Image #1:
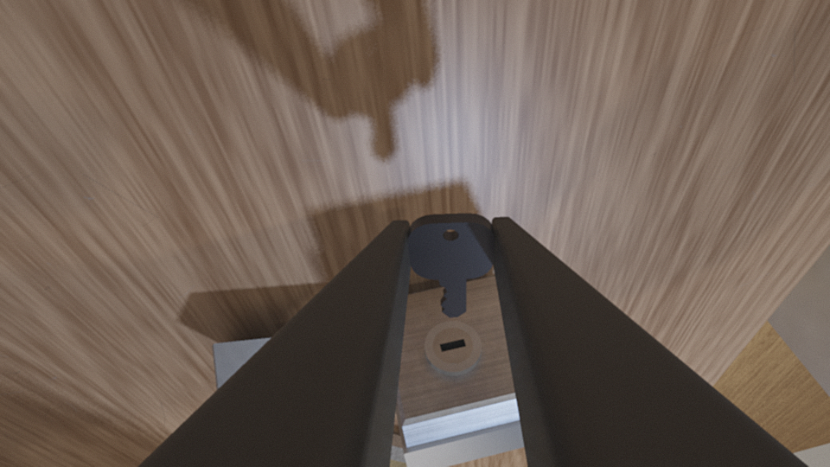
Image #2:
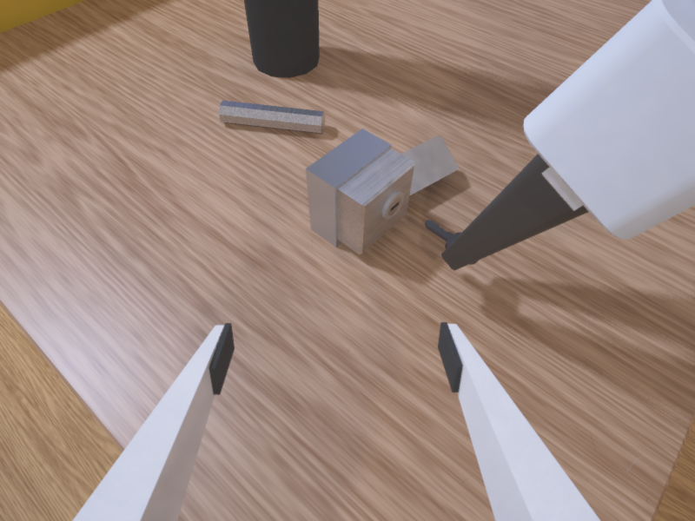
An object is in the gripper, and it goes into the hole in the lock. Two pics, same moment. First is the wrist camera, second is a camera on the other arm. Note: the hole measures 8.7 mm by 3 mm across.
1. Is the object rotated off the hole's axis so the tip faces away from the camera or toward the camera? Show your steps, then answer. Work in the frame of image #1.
Tip at (453, 314)
30 mm back along its center line: (451, 248)
If it were straight, that would be at (452, 251)
The difference has a component of 3.3 px away from the camera
At about 2.95 px/mm, that's 3.3 / 2.95 = 1.1 mm
Its tail end leans asin(1.1 / 30) = 2° that way, so its tip points toward the camera
So: Toward
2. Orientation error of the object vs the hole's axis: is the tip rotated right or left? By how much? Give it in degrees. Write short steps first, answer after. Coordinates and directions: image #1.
Tip at (453, 314)
30 mm back along its center line: (451, 248)
If it were straight, that would be at (452, 251)
The difference has a component of 1.0 px left
At about 3.85 px/mm, that's 1.0 / 3.85 = 0.3 mm
Its tail end leans asin(0.3 / 30) = 1° that way, so its tip points right
So: Right, 1°
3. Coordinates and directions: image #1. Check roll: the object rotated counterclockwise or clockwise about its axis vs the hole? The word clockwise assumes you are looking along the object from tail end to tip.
Clockwise
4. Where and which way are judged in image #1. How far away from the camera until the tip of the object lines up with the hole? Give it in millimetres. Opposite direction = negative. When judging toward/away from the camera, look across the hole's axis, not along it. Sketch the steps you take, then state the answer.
Image #1: tip at (453, 314), hole at (452, 345)
Image #2: tip at (426, 221), hole at (394, 206)
Let g be the gap along the axis, d the offset away from image #1's camera, and s the offset to the right in image #1
s ≈ 0.3 mm
In image #1 it looks 9.2 mm out along the axis: 0.49 g + 0.87 d = 9.2
In image #2 it looks 22.1 mm out along the axis: 0.93 g + 0.23 d - 0.3 s = 22.1
Solving: g = 24.7 mm, d = -3.3 mm
So: 3.3
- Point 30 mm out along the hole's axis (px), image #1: (451, 295)
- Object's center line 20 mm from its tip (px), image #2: (451, 239)
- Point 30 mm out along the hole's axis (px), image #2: (431, 229)
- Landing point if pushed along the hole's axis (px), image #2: (395, 202)
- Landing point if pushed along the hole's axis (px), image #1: (453, 354)
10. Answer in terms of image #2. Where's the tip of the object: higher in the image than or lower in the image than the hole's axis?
Higher
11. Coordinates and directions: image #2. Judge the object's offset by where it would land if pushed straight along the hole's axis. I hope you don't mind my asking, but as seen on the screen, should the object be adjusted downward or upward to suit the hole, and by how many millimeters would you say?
Downward, 2.4 mm
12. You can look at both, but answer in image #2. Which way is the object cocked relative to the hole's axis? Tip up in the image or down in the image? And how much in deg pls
Up, 1°
